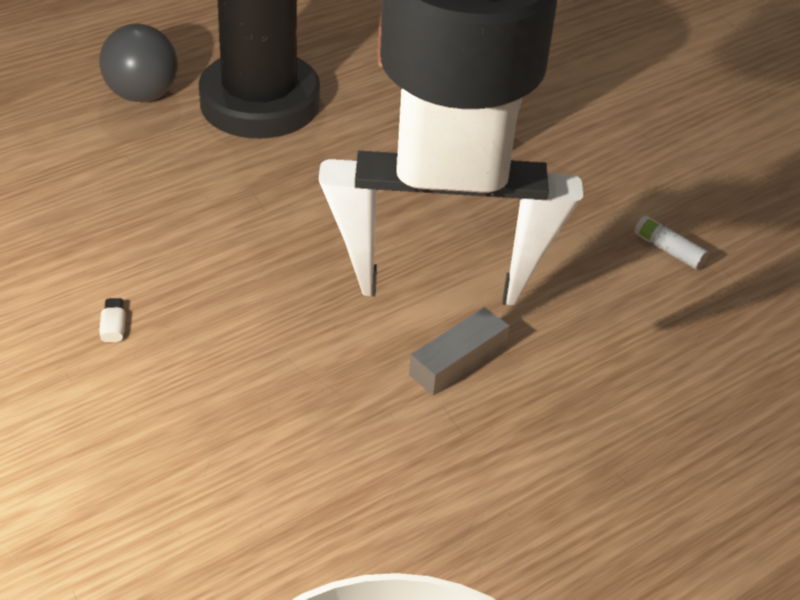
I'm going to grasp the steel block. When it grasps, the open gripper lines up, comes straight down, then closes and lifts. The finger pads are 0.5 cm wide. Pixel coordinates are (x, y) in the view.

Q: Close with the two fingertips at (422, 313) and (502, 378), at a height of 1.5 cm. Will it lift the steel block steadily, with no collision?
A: Yes
